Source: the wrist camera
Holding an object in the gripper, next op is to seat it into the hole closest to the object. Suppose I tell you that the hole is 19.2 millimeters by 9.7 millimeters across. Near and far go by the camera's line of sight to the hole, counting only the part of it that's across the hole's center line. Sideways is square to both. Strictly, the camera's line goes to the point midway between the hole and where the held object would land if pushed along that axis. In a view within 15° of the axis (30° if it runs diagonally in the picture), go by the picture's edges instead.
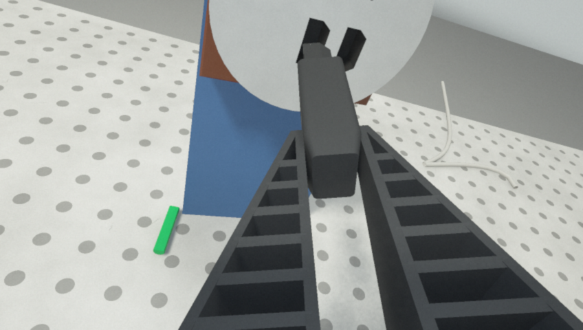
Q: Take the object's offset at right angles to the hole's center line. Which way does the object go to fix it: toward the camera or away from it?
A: Away from the camera, 1.5 mm.
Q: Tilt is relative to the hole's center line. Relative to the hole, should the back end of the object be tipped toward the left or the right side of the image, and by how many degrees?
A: Toward the right side, 6 degrees
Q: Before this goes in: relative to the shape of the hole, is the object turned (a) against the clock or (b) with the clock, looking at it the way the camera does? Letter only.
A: a
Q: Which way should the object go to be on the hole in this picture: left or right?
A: right
